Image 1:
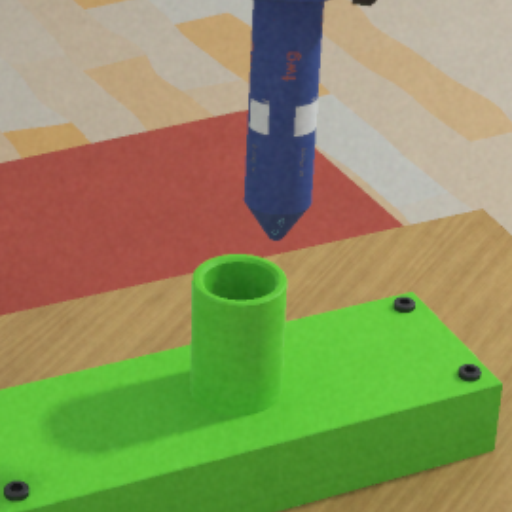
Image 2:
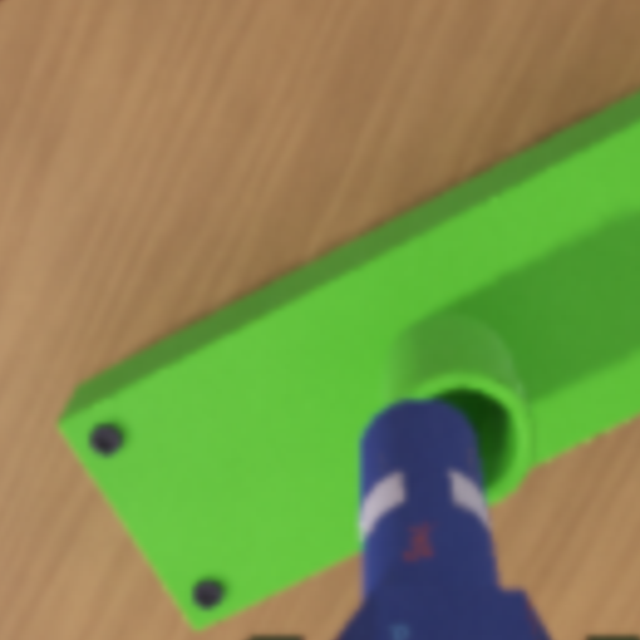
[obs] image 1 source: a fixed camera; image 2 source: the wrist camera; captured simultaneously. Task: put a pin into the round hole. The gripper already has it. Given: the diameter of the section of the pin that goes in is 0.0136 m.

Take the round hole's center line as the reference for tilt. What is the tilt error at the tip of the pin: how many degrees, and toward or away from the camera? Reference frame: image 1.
7° toward the camera
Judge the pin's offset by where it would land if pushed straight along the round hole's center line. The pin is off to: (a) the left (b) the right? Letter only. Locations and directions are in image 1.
b
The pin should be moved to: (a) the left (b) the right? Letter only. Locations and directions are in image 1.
a
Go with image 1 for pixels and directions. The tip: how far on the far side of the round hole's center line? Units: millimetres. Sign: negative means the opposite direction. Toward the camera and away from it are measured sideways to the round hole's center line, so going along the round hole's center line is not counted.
-9.6
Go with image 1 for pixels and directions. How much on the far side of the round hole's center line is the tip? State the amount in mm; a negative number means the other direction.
-9.6
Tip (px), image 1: (275, 237)
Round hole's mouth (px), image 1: (239, 278)
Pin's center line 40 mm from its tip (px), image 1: (285, 50)
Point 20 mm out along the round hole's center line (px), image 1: (242, 196)
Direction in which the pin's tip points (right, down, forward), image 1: [-0.05, 0.90, 0.44]
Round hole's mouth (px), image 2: (462, 444)
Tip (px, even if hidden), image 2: (414, 419)
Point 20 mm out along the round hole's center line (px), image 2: (476, 502)
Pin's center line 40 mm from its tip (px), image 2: (432, 604)
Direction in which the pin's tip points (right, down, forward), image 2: [-0.07, -0.51, 0.86]
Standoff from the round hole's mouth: 16.2 mm
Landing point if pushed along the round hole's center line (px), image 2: (408, 377)
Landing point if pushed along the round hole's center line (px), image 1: (272, 304)
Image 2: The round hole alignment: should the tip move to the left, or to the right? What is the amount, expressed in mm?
Right, 5.4 mm
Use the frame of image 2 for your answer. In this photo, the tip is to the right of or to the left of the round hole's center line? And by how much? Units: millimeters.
Left, 5.4 mm
